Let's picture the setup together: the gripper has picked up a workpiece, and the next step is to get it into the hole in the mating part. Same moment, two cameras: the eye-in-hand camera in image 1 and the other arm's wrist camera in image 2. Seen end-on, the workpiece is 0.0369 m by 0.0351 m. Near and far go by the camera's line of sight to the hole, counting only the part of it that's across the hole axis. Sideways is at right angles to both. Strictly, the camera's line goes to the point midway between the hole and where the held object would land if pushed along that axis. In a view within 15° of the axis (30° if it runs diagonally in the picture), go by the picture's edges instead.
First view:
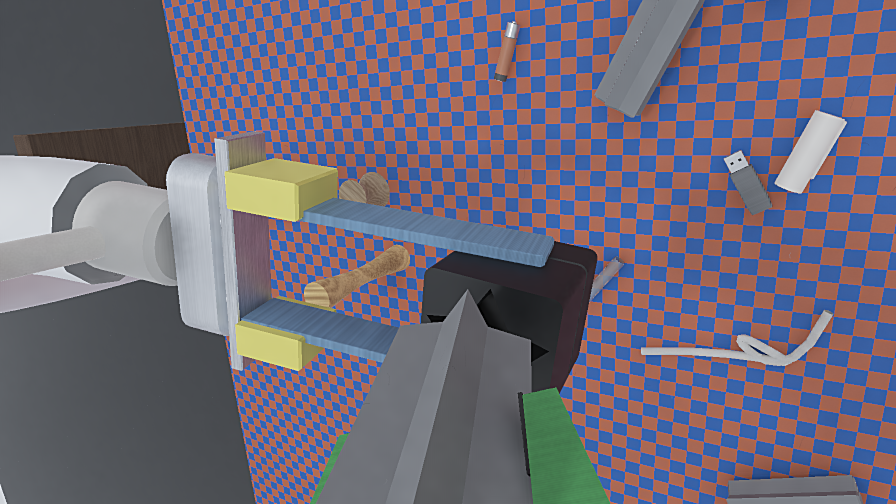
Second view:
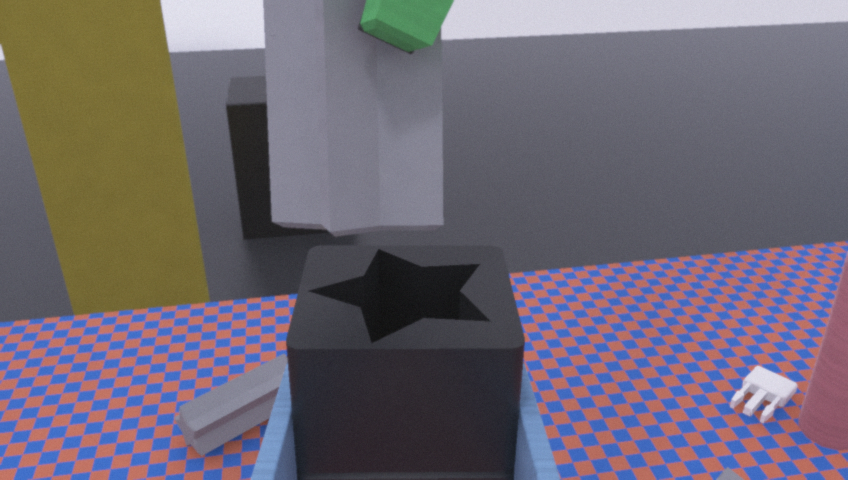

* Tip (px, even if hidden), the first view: (463,349)
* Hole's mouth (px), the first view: (483,350)
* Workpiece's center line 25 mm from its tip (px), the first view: (452,400)
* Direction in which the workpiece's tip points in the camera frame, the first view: [0.13, -0.34, 0.93]
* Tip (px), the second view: (364,225)
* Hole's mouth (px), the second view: (405,290)
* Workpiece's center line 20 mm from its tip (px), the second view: (362,129)
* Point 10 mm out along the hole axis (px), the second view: (405,250)
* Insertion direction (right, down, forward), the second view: [-0.01, 0.90, 0.44]
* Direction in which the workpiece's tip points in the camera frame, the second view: [0.01, 0.99, 0.14]
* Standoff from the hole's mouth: 16 mm
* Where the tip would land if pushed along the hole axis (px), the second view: (366,291)
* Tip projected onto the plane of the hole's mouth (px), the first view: (484,326)
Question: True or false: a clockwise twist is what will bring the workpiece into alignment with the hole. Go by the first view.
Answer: True
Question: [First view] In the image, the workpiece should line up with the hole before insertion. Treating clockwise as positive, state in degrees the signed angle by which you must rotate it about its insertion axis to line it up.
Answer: +2°
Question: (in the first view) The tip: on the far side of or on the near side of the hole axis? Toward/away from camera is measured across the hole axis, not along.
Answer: Near side
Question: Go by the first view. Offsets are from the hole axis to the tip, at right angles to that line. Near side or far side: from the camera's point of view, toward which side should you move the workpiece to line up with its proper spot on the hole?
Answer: Far side
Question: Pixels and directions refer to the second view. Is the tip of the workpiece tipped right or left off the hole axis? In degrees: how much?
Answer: 0°
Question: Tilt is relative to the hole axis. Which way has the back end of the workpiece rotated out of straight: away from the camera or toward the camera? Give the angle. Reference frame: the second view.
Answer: Away from the camera, 18°
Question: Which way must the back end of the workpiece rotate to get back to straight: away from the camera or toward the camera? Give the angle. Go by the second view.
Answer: Toward the camera, 18°
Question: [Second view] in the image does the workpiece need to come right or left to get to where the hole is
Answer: right
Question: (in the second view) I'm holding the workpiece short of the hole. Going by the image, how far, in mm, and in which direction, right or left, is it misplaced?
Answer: 9 mm, left
